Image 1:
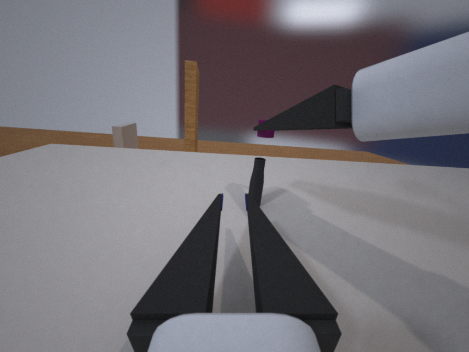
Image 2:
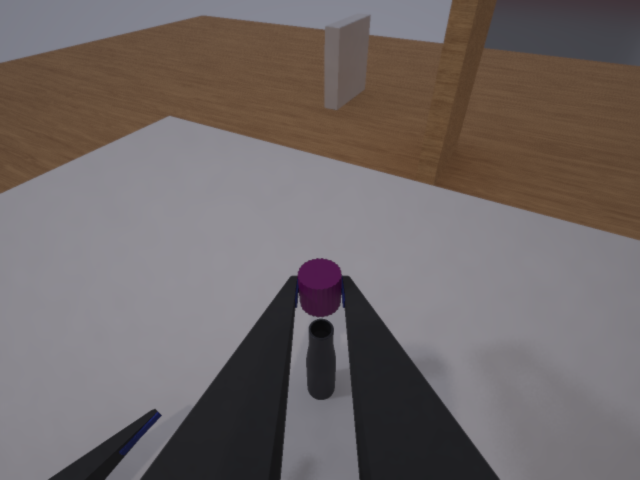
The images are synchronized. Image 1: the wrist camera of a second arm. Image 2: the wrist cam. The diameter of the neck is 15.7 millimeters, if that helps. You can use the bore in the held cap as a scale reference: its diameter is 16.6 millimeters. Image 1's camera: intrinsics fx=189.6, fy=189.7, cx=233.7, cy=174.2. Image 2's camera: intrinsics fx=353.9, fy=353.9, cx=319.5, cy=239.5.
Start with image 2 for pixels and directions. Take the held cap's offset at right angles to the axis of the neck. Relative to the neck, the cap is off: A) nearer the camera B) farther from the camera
A
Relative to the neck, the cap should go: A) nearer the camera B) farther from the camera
B
